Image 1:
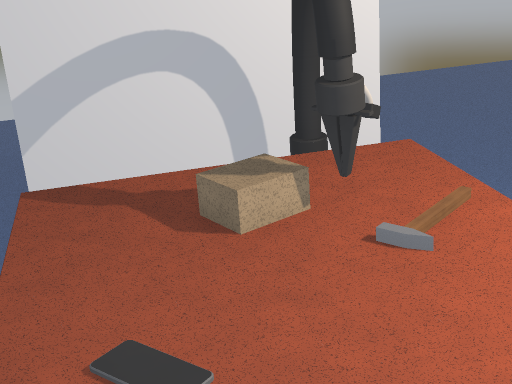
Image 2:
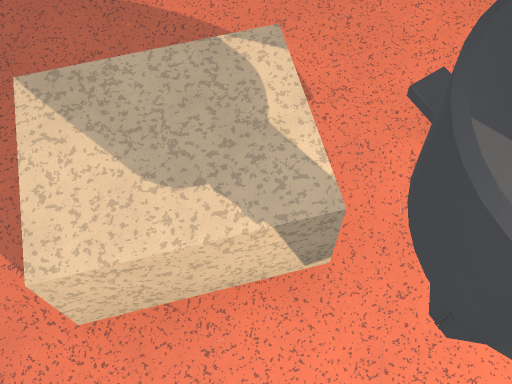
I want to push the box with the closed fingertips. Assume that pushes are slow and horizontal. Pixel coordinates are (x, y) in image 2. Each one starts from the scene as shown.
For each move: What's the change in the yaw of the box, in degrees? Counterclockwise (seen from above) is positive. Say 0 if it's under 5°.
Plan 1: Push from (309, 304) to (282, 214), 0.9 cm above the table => 25
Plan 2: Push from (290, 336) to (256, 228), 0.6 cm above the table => 20
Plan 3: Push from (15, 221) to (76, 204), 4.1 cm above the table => 0
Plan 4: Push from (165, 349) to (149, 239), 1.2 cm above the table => -21
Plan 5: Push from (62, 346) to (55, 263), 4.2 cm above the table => -17
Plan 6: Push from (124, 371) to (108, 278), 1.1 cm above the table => -18
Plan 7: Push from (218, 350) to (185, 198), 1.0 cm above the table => 0
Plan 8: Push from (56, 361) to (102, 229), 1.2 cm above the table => -19
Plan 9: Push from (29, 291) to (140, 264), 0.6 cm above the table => 18
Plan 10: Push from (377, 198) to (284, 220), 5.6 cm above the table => -13
